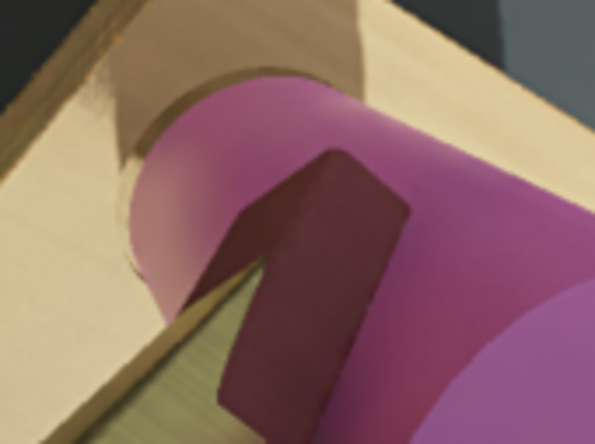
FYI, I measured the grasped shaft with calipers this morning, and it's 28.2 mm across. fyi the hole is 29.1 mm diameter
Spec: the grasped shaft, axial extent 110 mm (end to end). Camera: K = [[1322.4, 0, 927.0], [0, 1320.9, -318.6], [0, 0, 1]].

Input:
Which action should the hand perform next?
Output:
It's lined up and straight, so slide it straight in.

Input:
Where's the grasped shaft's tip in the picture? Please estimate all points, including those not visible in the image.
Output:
(262, 196)

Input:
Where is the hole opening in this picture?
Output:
(250, 186)

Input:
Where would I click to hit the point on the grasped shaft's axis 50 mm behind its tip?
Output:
(362, 289)

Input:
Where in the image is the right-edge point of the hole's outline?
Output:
(372, 173)

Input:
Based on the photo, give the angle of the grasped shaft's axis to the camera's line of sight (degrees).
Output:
14°

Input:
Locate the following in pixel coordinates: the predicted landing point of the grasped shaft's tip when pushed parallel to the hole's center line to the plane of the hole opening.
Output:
(253, 187)
